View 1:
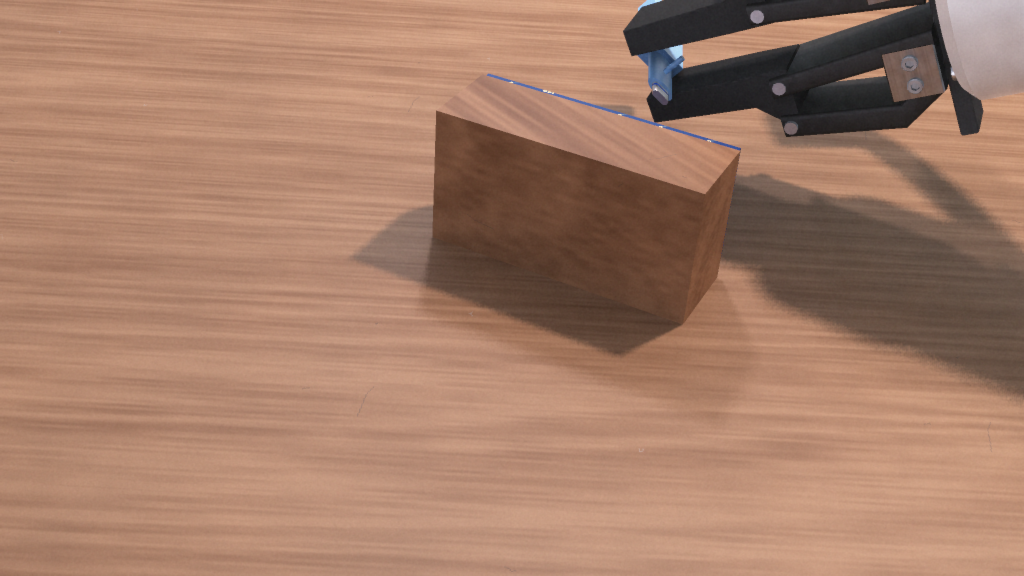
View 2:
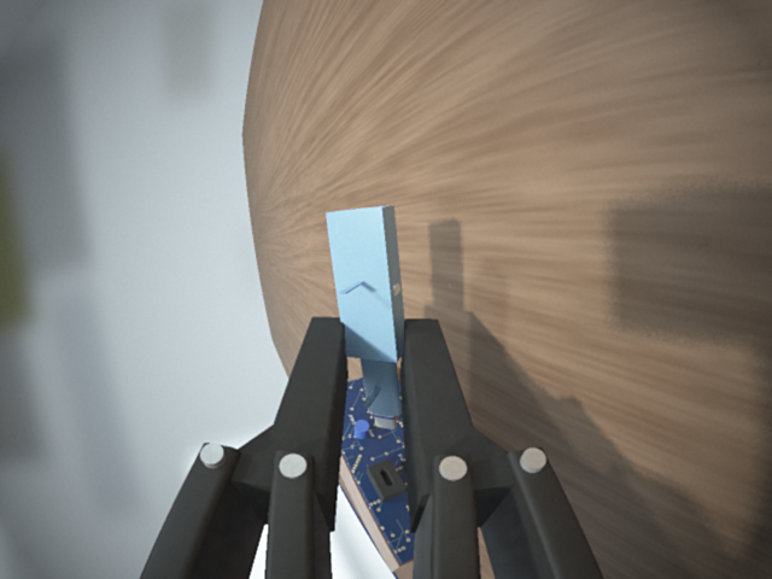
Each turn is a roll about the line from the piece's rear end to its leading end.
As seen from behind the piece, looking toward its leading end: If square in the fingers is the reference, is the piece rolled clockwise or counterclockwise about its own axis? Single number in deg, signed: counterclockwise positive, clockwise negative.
-23

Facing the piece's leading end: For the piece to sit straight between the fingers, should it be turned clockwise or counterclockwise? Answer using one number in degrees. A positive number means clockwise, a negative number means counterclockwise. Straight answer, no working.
23
